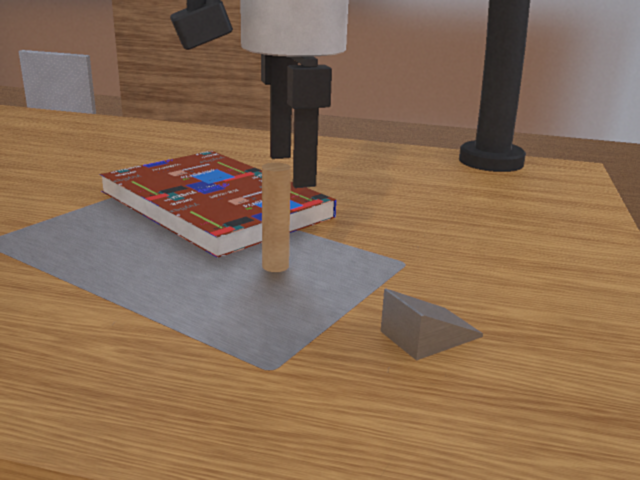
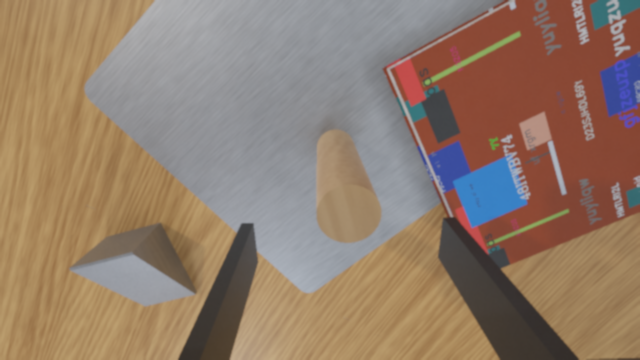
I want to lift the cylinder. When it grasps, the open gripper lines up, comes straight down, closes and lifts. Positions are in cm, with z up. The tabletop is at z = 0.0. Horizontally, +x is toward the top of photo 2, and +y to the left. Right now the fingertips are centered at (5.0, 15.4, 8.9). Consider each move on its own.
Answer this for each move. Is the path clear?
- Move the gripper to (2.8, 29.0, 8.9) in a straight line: No
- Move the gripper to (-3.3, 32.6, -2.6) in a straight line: No
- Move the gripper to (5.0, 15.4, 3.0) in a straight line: Yes
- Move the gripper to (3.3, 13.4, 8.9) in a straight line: Yes
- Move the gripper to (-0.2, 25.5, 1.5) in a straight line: No
